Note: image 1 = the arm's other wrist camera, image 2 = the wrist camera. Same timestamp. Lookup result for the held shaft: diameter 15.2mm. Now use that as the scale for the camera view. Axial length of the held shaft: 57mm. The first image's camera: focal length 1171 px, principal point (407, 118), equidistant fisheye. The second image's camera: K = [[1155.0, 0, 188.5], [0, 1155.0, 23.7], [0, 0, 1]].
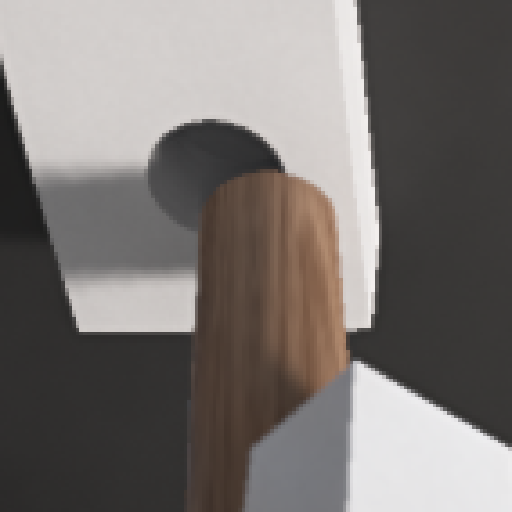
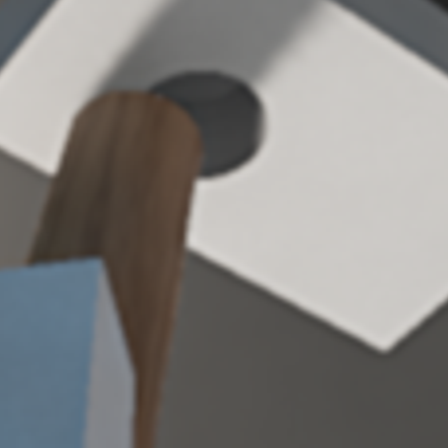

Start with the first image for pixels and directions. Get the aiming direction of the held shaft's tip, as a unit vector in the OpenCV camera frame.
[-0.09, -0.60, 0.80]

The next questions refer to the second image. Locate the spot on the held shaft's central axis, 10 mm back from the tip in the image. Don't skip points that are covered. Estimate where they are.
(120, 205)

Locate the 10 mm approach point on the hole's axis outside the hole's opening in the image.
(204, 185)

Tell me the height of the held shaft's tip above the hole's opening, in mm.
1.3

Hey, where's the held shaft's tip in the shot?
(134, 143)

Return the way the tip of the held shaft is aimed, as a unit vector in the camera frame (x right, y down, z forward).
[0.11, -0.56, 0.82]

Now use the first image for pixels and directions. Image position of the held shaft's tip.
(268, 224)

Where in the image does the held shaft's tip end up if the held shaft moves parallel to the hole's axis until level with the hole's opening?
(270, 217)

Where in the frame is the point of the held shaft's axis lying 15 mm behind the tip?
(269, 324)

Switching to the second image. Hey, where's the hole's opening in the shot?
(199, 127)

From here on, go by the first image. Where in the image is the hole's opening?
(216, 180)

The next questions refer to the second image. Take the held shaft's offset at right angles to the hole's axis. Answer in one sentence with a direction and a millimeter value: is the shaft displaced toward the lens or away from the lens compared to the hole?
It is displaced 1.0 mm away from the lens.

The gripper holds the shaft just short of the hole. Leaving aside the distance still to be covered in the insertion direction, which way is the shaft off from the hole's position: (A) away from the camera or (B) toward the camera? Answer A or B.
A

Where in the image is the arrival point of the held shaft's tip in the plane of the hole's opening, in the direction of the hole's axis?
(134, 136)

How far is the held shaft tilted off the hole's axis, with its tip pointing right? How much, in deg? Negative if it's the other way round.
8.7

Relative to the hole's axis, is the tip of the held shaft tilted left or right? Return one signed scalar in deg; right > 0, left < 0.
8.7
